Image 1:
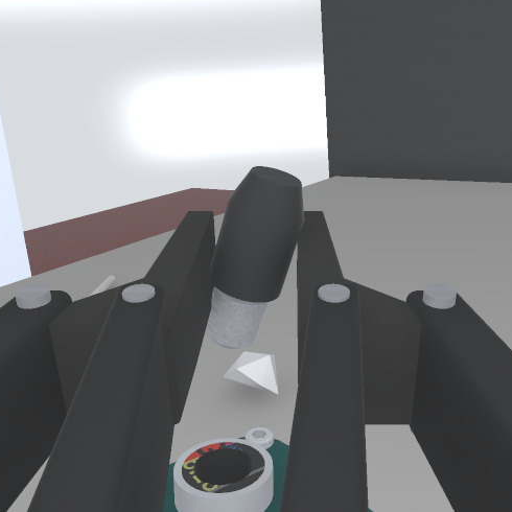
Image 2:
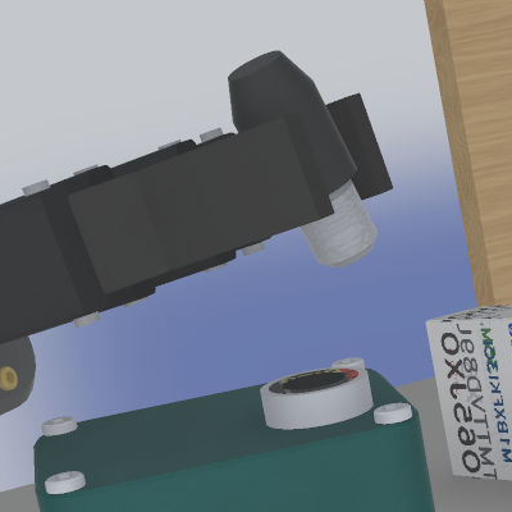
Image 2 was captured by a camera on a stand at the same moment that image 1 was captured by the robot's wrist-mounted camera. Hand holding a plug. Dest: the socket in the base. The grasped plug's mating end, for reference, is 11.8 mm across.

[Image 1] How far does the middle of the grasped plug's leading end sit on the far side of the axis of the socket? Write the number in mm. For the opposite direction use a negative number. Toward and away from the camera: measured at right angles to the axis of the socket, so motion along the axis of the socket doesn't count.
12.3
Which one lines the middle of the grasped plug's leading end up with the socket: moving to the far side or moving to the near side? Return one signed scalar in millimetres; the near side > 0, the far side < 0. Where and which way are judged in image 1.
12.3
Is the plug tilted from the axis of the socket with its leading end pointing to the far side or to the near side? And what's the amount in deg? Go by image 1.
far side, 12°
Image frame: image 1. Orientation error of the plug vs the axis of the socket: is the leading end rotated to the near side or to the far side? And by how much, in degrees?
far side, 12°
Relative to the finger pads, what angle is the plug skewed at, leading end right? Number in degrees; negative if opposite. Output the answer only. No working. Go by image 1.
-17
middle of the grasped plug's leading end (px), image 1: (228, 337)
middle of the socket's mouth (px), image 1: (223, 465)
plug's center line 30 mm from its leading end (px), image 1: (265, 212)
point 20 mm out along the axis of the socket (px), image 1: (221, 374)
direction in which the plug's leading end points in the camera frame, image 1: [-0.29, 0.89, 0.36]
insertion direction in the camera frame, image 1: [0.00, 0.98, 0.20]
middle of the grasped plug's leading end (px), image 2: (351, 255)
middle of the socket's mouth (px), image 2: (313, 381)
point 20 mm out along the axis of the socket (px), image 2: (294, 274)
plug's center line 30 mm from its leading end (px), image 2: (275, 106)
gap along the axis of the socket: 22.6 mm
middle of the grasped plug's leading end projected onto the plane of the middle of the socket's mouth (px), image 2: (373, 377)
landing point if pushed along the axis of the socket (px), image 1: (230, 432)
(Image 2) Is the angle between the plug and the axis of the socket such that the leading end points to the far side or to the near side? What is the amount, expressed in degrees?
far side, 10°
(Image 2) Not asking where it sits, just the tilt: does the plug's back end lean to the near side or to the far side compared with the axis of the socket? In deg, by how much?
near side, 10°
